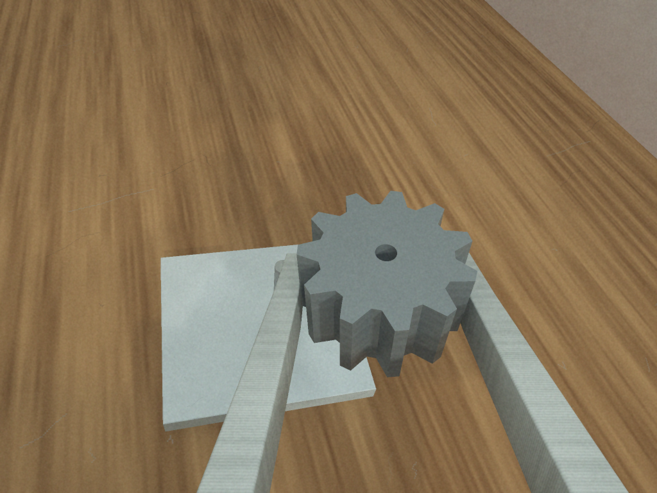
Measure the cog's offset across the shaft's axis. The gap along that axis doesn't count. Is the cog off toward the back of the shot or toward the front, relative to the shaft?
Toward the front
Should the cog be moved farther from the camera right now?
Yes
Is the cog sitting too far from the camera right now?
No
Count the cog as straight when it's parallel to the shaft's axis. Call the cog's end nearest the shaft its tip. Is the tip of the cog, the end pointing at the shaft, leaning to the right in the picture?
Yes
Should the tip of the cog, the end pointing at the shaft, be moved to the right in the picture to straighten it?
No
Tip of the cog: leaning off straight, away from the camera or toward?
Away
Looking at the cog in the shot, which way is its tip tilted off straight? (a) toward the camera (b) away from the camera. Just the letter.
b
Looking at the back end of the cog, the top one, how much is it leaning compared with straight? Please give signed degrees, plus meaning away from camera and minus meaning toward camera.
-3°
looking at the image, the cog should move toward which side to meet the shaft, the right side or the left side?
the left side
